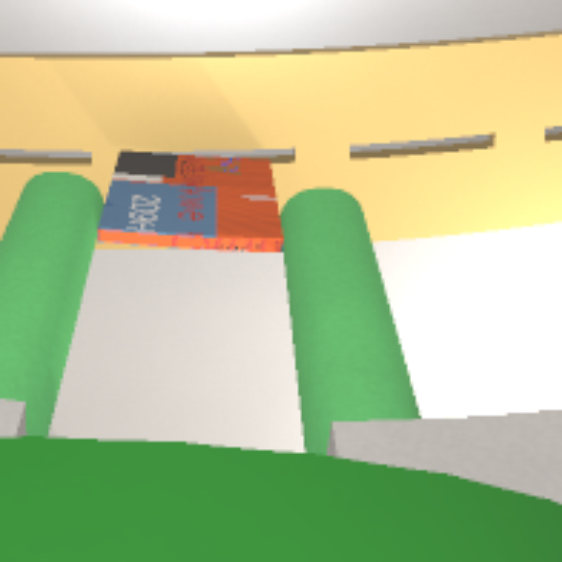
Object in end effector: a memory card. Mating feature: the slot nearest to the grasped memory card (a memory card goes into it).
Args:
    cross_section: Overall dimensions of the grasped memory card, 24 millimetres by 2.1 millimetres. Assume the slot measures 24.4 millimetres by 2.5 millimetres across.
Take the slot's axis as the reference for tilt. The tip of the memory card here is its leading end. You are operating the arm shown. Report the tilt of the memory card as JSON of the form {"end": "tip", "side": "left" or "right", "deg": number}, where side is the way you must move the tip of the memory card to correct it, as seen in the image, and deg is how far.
{"end": "tip", "side": "right", "deg": 1.6}
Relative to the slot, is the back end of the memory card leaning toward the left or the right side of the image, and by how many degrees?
Toward the right side, 1.6 degrees
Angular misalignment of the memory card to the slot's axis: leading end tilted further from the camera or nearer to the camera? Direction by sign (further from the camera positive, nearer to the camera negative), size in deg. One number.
-2.4
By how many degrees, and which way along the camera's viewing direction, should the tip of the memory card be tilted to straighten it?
2.4° away from the camera
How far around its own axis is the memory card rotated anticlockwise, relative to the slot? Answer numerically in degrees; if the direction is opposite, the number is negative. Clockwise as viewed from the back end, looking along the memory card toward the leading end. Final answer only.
-5.2
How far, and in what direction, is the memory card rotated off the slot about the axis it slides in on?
5.2 degrees clockwise
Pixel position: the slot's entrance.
(220, 157)
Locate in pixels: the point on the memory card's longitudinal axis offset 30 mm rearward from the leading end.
(190, 236)
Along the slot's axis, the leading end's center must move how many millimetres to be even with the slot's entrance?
1.7 mm
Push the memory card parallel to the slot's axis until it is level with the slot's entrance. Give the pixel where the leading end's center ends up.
(195, 158)
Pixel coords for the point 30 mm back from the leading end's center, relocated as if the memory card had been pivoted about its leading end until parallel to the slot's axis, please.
(184, 226)
